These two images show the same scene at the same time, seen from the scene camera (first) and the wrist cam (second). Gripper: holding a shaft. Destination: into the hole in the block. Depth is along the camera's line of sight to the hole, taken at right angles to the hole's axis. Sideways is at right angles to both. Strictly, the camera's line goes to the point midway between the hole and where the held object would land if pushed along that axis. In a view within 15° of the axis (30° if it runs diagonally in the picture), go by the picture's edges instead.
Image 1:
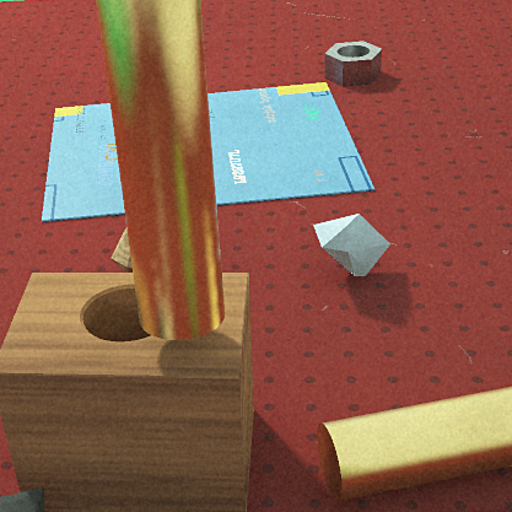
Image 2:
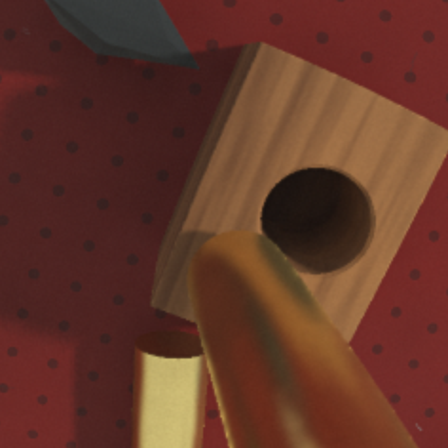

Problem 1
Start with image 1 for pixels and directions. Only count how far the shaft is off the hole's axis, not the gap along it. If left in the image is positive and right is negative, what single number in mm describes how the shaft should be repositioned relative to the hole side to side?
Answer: +14 mm

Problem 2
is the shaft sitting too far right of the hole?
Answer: yes

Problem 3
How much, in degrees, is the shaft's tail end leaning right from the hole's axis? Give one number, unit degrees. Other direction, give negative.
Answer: -1

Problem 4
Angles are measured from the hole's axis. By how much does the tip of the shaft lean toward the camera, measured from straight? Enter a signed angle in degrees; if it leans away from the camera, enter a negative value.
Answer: 5°

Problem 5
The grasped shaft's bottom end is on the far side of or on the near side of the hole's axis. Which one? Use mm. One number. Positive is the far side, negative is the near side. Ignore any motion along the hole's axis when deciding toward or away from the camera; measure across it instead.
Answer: -15

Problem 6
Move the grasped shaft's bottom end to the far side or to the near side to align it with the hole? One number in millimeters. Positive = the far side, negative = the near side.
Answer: 15
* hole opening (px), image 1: (127, 311)
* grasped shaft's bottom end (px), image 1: (182, 316)
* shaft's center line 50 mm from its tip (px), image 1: (162, 129)
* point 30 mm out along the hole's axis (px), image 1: (114, 217)
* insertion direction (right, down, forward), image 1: [0.08, 0.80, 0.59]
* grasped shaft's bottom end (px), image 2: (238, 279)
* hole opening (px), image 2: (316, 222)
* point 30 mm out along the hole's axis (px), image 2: (341, 258)
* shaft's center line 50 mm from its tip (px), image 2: (285, 377)
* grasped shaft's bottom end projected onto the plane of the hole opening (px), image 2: (236, 269)
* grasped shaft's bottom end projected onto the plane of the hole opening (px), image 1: (184, 339)
